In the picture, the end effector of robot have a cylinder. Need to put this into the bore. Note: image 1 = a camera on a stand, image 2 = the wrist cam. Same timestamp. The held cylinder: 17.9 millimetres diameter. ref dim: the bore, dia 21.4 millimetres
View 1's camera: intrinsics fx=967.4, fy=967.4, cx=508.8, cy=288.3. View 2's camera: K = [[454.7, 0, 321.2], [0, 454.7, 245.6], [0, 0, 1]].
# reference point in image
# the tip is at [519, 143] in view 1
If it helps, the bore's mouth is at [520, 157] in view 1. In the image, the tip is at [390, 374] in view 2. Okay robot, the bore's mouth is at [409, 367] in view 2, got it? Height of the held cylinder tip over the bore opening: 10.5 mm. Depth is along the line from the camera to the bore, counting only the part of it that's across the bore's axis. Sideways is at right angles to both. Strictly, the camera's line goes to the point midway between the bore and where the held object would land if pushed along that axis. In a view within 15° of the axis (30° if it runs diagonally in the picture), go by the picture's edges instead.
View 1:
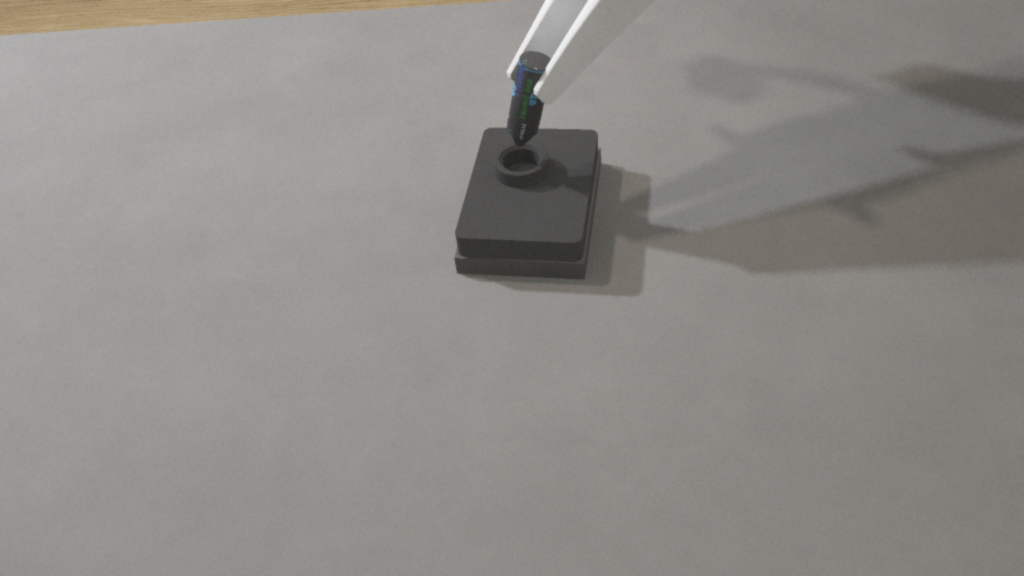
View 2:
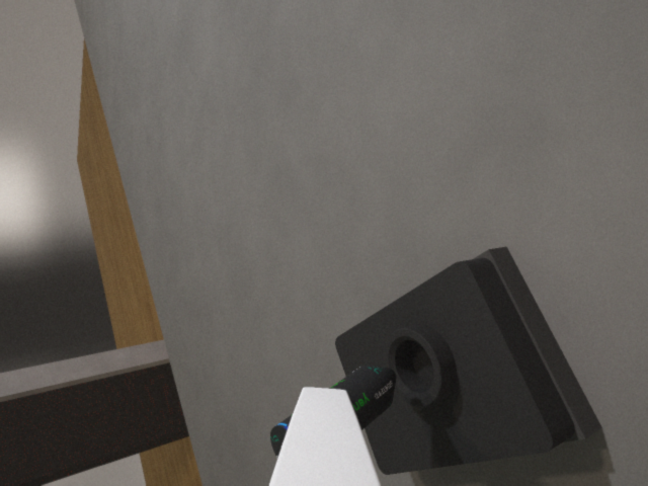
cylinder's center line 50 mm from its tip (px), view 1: [534, 65]
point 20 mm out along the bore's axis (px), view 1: [518, 128]
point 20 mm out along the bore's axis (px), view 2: [372, 380]
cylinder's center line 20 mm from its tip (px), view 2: [357, 399]
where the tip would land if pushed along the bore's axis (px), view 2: [409, 367]
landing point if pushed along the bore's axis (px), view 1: [520, 158]
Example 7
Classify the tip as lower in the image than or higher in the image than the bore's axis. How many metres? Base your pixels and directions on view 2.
0.000 m
